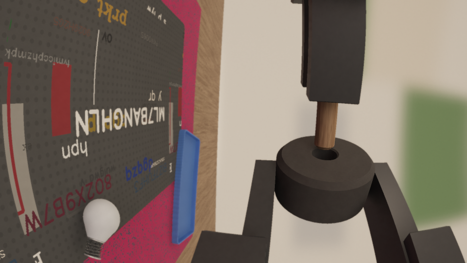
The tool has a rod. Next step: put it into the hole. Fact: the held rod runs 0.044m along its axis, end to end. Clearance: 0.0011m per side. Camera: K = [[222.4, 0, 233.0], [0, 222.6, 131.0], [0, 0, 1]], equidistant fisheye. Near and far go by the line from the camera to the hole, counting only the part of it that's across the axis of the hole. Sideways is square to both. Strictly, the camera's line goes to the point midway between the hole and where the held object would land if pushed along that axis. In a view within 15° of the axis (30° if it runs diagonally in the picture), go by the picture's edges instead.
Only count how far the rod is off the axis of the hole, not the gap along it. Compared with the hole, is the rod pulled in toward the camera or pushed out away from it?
Pushed out
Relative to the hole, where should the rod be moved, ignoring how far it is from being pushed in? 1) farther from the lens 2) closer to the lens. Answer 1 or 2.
2
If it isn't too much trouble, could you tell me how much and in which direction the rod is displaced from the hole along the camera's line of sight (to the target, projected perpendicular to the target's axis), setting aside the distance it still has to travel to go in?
3.3 mm away from the camera
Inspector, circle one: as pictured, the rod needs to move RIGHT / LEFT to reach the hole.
Right
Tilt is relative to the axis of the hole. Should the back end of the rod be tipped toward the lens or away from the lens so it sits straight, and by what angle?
Toward the lens, 9°
